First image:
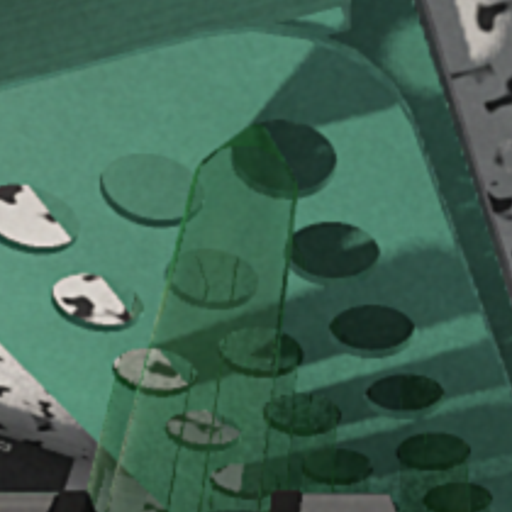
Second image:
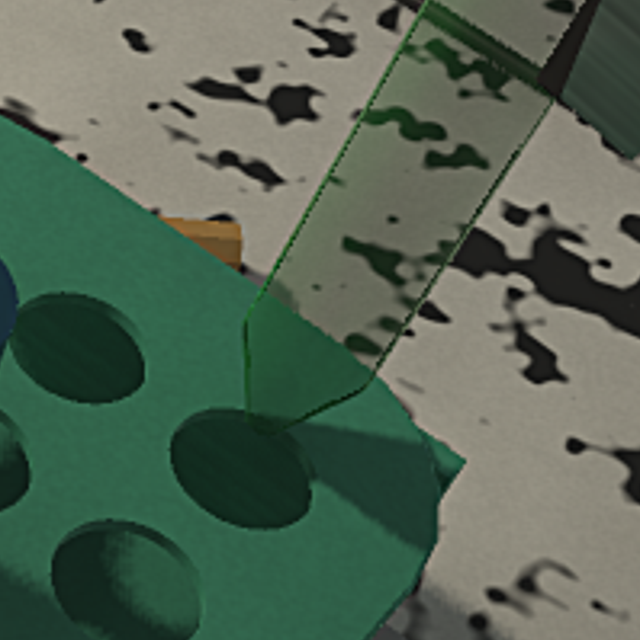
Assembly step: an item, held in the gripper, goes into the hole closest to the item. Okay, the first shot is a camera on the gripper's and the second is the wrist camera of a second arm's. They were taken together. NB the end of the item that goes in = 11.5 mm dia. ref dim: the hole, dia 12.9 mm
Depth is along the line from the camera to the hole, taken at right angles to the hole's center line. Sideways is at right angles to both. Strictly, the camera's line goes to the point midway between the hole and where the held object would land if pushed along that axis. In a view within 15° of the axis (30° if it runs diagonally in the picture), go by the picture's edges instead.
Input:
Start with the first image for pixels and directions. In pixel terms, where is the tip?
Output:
[256, 133]
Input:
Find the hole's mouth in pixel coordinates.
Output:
[284, 161]
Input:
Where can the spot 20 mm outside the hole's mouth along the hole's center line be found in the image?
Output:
[269, 286]
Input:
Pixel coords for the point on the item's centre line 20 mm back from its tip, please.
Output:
[234, 249]
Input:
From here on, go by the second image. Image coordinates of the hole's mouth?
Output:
[243, 467]
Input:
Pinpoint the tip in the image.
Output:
[262, 423]
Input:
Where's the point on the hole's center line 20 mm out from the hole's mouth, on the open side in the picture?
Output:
[323, 322]
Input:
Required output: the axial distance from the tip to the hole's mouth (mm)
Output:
0
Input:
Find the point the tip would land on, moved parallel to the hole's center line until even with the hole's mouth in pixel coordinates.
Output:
[261, 425]
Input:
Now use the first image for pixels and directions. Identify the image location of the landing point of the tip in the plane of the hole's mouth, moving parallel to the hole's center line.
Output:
[256, 132]
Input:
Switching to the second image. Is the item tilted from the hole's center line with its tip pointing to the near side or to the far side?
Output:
near side
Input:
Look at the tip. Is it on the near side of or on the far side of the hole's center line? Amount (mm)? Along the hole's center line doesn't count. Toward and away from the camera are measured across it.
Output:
5 mm to the far side
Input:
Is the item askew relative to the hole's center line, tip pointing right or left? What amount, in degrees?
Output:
1.9° left
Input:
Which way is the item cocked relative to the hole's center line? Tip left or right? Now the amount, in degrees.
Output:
1.9° left
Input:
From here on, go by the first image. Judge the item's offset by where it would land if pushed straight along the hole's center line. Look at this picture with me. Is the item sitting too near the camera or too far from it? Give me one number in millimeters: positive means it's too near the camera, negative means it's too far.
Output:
+4 mm
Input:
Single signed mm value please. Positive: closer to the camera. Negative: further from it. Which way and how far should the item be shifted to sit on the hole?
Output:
-4
